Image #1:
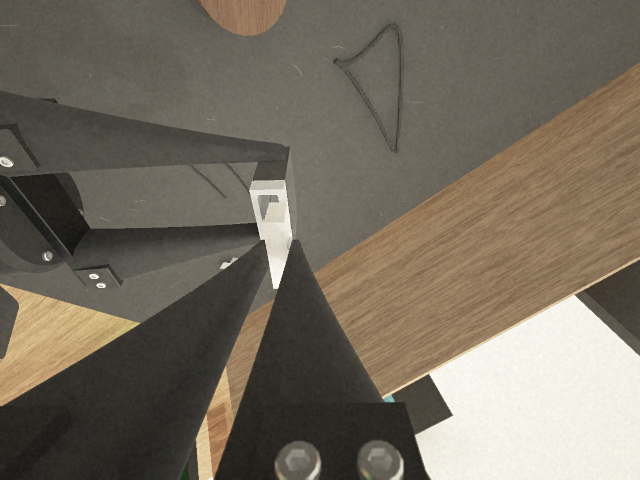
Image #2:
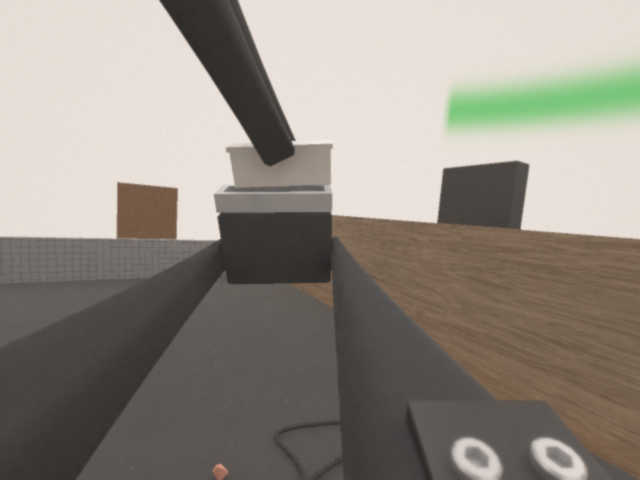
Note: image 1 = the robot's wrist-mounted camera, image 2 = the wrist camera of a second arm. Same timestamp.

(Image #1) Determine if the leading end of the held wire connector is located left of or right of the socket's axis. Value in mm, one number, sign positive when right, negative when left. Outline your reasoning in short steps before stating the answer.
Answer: Leading end at (282, 235), socket at (273, 229)
Gap along the axis ≈ 1.0 mm
Pushed straight in, it lands at (282, 234)
Its miss has a component of 9.8 px right
Scale that way ≈ 2.09 px/mm
Offset = 9.8 / 2.09 = 4.7 mm
So: 4.7

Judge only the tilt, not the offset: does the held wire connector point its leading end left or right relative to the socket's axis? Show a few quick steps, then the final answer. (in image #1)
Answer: Leading end at (282, 235)
10 mm back along its center line: (280, 249)
If it were straight, that would be at (280, 250)
The difference has a component of 0.6 px left
At about 2.19 px/mm, that's 0.6 / 2.19 = 0.3 mm
Its back end leans asin(0.3 / 10) = 2° that way, so its leading end points right
So: right

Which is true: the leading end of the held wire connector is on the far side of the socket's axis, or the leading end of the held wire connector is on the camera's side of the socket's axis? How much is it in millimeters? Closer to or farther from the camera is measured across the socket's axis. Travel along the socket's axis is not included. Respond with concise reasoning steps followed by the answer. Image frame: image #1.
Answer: Image #1: leading end at (282, 235), socket at (273, 229)
Image #2: leading end at (284, 183), socket at (275, 188)
Let g be the gap along the axis, d the offset away from image #1's camera, and s the offset to the right in image #1
s ≈ 4.7 mm
In image #1 it looks 2.2 mm out along the axis: 0.67 g + 0.75 d - 0.02 s = 2.2
In image #2 it looks 1.9 mm out along the axis: 0.97 g - 0.09 d + 0.24 s = 1.9
Solving: g = 1.0 mm, d = 2.2 mm
So: 2.2 mm to the far side
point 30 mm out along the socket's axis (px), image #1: (265, 277)
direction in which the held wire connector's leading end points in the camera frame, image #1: [0.02, -0.66, 0.75]
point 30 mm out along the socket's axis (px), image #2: (270, 107)
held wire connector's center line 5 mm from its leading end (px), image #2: (283, 171)
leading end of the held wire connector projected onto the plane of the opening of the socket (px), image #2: (284, 186)
